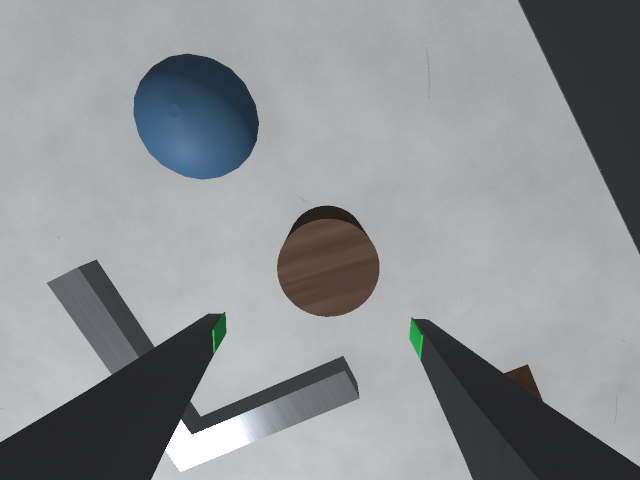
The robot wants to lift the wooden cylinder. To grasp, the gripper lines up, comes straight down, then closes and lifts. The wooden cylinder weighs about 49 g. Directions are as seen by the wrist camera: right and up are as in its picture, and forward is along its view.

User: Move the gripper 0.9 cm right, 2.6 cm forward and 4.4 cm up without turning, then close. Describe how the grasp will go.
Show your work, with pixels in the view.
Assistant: Open fingertips: (258, 224) and (413, 229)
Their height above the table: 2.3 cm
Way in: clear.
The fingers overlap it by 2.5 cm from their tips.
Width at the pads: 4.0 cm
Once gripped, the pads press on it about 25° from head-on.
Weight: about 49 g
Center of mass: (327, 255), 1.5 cm horizontally from the middle of where it's gripped
The pads can hold that.
Answer: It's held firmly, and lifts cleanly.

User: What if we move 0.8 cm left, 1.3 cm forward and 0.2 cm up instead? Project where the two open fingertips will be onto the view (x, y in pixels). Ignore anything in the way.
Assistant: (216, 312) and (384, 317)

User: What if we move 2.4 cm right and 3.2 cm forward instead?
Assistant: (289, 307) and (439, 311)
